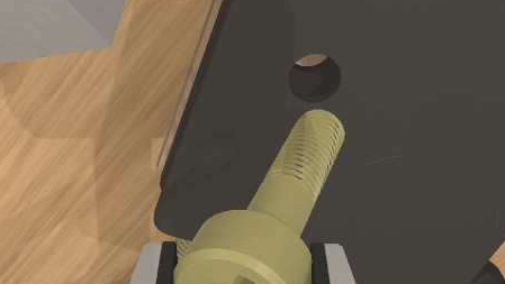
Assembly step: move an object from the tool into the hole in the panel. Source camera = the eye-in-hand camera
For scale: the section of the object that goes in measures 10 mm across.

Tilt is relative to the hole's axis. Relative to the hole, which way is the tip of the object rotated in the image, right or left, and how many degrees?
Right, 19 degrees
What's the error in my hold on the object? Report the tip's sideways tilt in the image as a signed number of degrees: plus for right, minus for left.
19°
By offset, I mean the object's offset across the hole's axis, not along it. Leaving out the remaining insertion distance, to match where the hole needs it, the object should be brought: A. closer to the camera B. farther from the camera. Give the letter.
A
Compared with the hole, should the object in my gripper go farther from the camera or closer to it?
It should go closer to the camera.
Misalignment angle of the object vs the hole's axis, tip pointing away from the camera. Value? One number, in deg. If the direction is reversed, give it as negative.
4
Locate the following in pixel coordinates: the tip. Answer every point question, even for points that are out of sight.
(320, 131)
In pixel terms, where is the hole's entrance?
(314, 79)
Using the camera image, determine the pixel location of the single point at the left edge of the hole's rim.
(288, 84)
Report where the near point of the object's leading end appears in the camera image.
(317, 108)
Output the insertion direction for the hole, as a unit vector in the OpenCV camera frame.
[0.00, -0.65, 0.76]
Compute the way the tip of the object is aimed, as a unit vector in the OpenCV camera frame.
[0.33, -0.61, 0.72]
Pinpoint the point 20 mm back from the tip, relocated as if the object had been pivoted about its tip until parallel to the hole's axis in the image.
(330, 190)
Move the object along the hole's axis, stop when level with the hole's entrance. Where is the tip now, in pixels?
(313, 87)
